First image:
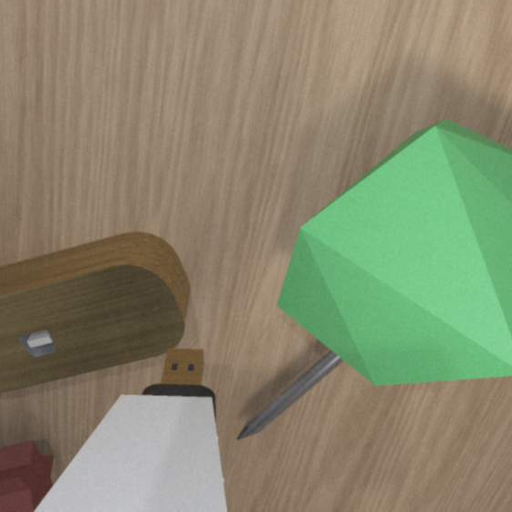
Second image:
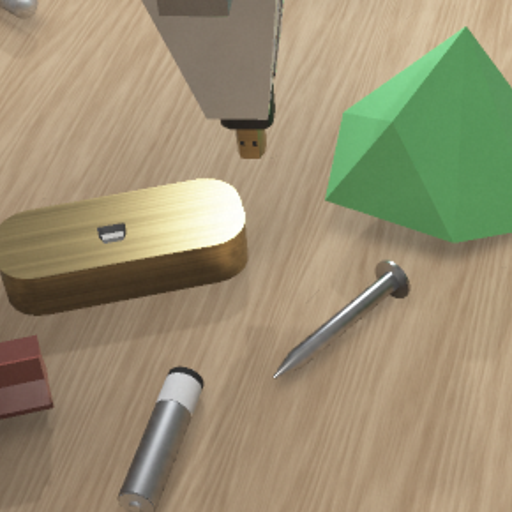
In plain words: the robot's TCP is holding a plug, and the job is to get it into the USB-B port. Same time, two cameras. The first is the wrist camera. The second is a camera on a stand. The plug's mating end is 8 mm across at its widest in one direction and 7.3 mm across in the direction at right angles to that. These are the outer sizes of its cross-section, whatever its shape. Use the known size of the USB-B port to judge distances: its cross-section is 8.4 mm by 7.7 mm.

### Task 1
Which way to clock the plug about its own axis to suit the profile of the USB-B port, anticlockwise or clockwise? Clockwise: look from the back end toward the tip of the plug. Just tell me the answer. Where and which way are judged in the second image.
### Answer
anticlockwise

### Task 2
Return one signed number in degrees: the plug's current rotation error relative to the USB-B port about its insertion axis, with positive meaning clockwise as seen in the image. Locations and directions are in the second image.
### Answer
18

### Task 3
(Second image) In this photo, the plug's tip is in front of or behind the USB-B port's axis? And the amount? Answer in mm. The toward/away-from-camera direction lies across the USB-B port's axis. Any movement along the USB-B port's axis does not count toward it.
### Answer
4.2 mm behind

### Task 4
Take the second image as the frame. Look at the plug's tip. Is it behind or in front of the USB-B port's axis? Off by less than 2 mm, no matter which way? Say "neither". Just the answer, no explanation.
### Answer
behind

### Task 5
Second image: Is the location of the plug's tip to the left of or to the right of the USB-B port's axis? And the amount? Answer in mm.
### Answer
44.1 mm right

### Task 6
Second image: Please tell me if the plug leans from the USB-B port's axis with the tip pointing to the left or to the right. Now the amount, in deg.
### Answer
1° right
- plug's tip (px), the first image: [186, 359]
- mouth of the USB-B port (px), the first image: [38, 344]
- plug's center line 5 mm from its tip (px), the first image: [183, 377]
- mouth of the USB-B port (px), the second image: [112, 233]
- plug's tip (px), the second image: [251, 150]
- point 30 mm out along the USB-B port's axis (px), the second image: [95, 152]
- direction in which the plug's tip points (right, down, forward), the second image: [0.06, 0.60, 0.80]
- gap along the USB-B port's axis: 20.3 mm
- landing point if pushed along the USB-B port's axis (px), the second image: [256, 204]
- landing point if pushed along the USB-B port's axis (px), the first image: [194, 302]

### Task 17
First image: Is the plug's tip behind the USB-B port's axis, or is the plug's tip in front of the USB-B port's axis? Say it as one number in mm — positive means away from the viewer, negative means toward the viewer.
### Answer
-27.1

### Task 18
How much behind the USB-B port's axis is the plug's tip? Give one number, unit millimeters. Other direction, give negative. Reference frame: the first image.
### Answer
-27.1

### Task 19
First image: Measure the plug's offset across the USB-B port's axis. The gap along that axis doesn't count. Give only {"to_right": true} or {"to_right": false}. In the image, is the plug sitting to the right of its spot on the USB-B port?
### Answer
{"to_right": true}

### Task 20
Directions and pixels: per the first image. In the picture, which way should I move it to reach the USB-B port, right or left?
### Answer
left
